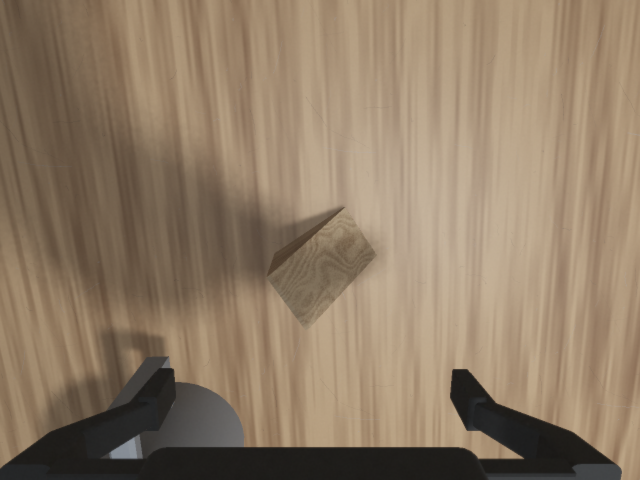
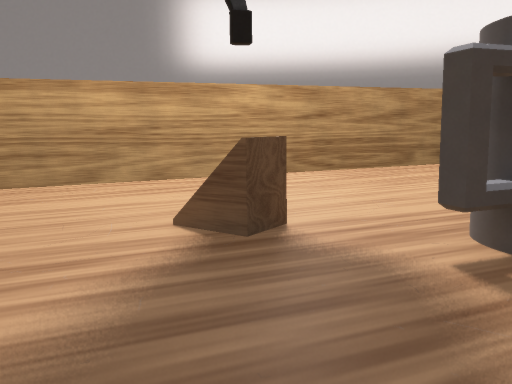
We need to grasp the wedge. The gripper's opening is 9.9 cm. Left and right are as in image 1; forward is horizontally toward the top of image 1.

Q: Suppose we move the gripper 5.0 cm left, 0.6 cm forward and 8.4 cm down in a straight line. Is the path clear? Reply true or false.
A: false
